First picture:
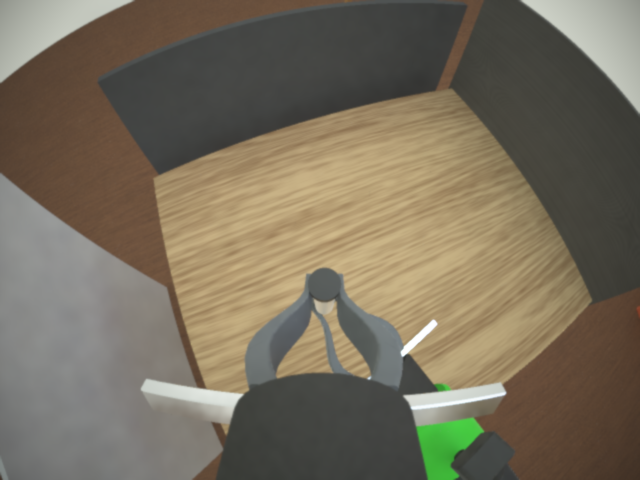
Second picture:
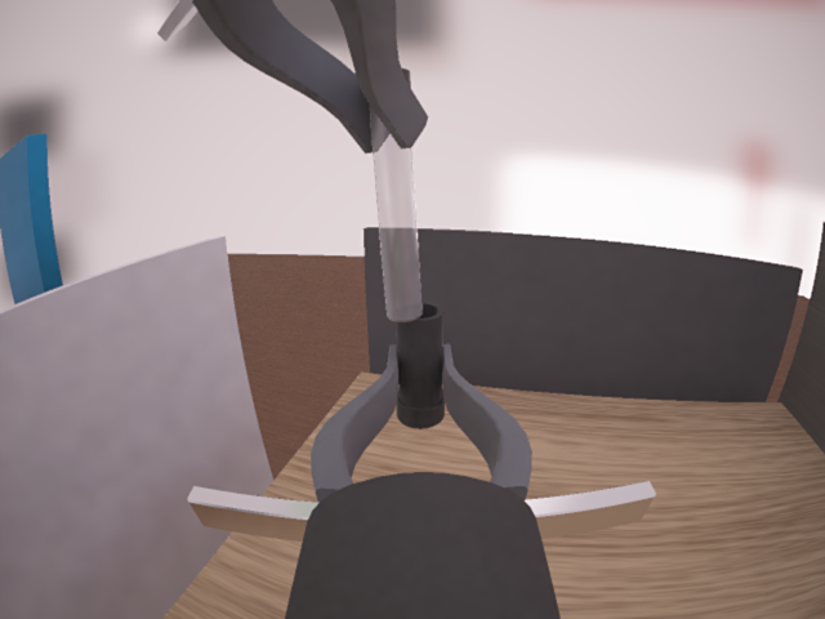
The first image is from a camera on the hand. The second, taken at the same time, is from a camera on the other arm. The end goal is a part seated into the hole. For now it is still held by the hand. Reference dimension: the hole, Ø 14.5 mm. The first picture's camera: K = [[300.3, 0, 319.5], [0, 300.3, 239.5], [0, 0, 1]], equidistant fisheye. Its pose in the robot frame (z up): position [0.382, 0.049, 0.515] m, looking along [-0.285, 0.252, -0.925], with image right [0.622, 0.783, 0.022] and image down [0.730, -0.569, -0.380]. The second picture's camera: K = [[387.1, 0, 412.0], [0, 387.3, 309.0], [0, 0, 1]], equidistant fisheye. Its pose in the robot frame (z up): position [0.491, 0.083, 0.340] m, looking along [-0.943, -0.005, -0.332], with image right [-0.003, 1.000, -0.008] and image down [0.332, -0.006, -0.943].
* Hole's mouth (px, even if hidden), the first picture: [325, 295]
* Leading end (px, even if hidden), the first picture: [324, 305]
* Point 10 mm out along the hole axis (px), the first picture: [325, 293]
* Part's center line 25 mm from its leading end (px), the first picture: [324, 301]
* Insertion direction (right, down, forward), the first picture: [-0.06, 0.33, 0.94]
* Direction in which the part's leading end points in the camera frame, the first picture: [0.01, 0.33, 0.94]
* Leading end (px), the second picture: [404, 316]
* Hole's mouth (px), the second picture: [419, 310]
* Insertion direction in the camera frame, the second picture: [0.02, 0.92, 0.39]
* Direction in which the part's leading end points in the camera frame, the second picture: [0.07, 0.94, 0.35]
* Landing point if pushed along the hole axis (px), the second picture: [404, 317]
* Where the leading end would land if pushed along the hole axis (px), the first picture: [324, 306]
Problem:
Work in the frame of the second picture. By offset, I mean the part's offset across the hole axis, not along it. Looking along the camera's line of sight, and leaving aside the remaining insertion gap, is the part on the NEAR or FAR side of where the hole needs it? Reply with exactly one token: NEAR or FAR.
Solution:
NEAR
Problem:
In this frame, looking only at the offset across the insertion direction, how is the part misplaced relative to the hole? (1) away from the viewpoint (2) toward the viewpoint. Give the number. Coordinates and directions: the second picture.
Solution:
2
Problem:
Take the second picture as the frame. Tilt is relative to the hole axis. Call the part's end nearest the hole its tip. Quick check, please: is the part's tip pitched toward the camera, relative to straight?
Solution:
Yes
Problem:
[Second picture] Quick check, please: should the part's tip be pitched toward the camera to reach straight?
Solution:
No
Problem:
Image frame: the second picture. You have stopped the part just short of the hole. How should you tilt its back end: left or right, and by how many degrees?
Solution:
Right, 3°
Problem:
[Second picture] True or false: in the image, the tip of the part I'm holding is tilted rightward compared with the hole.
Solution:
True
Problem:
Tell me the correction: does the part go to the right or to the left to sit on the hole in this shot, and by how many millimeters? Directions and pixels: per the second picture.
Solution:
To the right, 5.7 millimeters
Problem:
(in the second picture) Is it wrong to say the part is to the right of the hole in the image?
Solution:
Yes
